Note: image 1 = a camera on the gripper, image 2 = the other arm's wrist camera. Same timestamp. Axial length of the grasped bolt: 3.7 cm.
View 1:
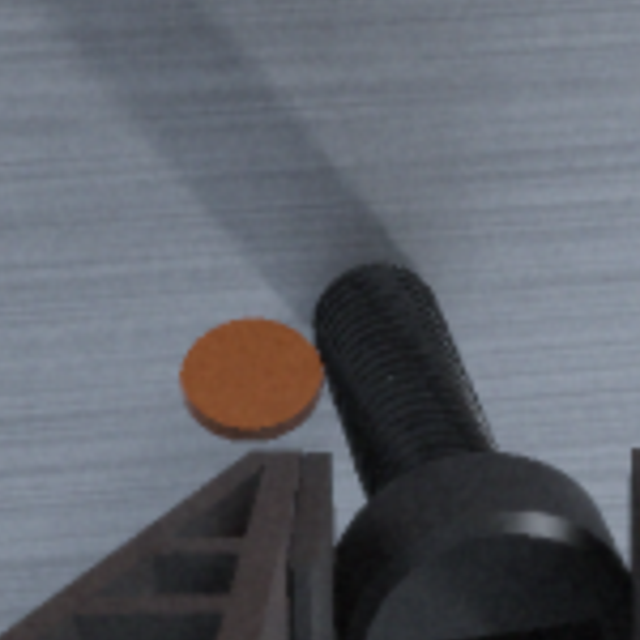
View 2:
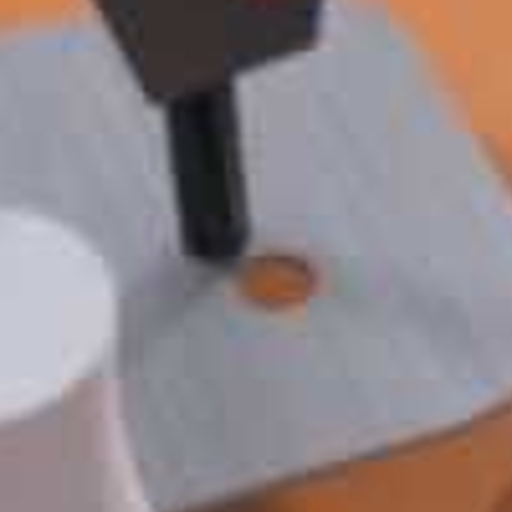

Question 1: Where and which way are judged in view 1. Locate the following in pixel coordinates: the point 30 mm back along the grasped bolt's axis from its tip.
(469, 575)
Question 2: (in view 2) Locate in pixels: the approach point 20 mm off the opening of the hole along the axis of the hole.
(271, 145)
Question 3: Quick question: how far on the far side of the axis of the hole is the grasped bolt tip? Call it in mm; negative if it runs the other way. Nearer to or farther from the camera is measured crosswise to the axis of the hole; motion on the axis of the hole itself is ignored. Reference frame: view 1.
-4.0
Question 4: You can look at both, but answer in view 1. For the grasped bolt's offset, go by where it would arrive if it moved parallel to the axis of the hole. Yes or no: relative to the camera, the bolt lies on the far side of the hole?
No
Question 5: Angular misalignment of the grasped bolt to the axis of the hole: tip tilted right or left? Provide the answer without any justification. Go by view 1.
Left
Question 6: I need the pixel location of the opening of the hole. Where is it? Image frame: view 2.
(276, 281)
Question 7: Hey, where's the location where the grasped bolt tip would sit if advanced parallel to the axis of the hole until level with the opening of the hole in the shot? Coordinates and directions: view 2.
(216, 244)
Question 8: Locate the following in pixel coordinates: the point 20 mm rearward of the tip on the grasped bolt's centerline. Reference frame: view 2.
(198, 93)
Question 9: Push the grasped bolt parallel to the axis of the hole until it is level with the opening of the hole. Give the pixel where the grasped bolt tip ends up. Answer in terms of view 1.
(373, 313)
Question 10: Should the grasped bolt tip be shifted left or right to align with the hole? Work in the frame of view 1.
Left
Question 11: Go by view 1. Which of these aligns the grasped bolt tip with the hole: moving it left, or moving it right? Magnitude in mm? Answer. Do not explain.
Left, 7.8 mm
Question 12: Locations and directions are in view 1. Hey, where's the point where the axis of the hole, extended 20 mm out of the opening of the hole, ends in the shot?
(259, 558)
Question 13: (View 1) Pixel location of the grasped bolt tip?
(374, 317)
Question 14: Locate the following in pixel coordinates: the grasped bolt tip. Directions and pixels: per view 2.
(215, 241)
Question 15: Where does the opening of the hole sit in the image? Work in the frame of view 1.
(251, 381)
